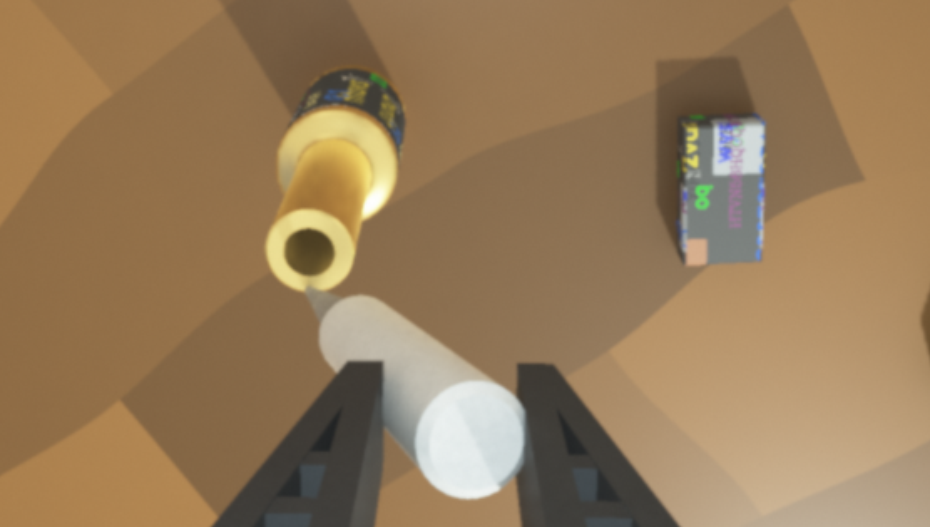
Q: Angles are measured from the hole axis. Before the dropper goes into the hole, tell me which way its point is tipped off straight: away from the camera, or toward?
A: Away

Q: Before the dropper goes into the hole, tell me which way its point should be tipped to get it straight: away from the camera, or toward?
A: Toward

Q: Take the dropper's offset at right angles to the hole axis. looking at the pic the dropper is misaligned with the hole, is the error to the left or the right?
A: to the right

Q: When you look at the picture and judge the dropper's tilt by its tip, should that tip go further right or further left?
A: The tip should go further right.

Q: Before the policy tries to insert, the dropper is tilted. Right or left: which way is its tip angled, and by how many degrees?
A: Left, 10 degrees

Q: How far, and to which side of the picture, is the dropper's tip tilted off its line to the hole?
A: 10° to the left

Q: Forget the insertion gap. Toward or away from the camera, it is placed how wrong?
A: Too far away from the camera

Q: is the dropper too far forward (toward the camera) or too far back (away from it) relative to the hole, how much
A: too far back, 6 mm
